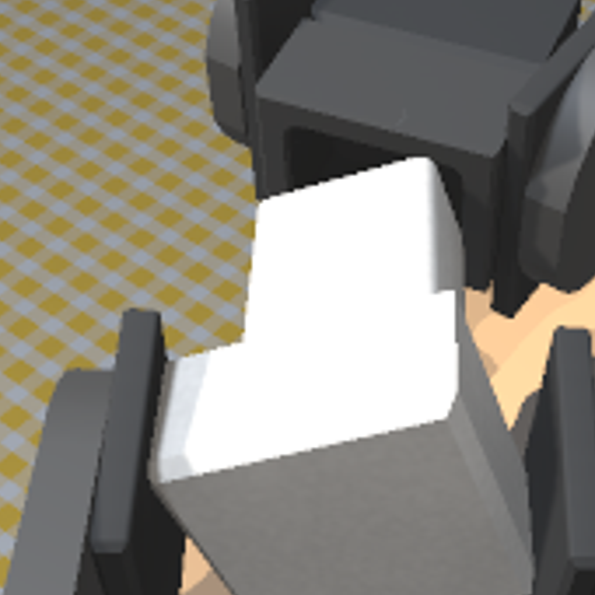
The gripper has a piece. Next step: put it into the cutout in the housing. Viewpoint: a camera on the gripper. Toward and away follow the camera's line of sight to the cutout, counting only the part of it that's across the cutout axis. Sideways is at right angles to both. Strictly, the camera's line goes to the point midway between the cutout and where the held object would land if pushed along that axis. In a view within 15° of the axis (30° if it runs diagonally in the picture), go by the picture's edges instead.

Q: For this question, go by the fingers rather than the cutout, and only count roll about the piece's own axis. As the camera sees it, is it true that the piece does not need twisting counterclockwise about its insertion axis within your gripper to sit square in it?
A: Yes

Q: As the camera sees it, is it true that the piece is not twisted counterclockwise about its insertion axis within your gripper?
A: No

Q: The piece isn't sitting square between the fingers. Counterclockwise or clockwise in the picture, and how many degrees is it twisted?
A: Counterclockwise, 21°

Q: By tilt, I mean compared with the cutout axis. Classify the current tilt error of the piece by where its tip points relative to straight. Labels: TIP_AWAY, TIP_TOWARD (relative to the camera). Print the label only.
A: TIP_AWAY

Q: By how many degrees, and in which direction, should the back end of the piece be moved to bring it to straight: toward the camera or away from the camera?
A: 13°, away from the camera

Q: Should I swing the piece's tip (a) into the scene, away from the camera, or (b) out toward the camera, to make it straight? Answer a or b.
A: b

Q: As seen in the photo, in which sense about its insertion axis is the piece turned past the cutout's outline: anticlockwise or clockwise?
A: anticlockwise

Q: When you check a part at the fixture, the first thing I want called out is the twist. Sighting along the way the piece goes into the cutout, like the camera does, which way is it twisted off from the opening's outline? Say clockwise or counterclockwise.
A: counterclockwise

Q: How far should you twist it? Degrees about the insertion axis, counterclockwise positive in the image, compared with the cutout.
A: -20

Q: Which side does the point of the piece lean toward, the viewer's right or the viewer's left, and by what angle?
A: The viewer's left, 17°

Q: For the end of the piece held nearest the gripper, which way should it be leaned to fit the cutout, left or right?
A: left
